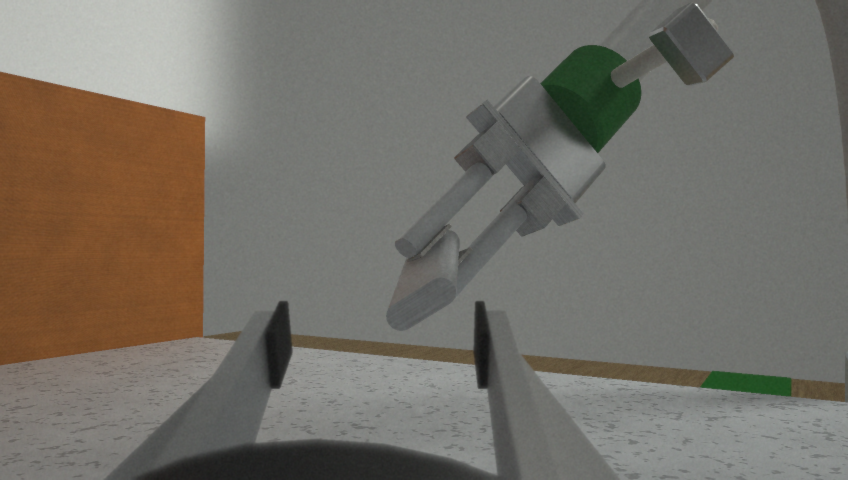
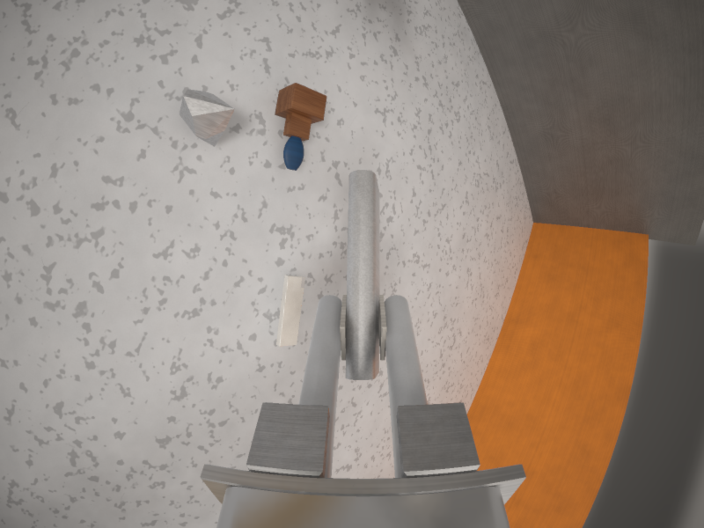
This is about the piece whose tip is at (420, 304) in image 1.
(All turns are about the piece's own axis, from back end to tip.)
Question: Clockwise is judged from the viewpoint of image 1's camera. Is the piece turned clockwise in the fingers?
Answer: yes
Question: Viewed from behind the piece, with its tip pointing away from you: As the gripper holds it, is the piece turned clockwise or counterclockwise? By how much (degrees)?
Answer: counterclockwise, 7°
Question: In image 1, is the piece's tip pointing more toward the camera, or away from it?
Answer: toward
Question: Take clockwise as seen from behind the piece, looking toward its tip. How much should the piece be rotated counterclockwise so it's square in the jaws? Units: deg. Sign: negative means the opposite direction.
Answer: -7
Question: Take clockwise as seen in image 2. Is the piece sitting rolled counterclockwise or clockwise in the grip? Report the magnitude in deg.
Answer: counterclockwise, 7°
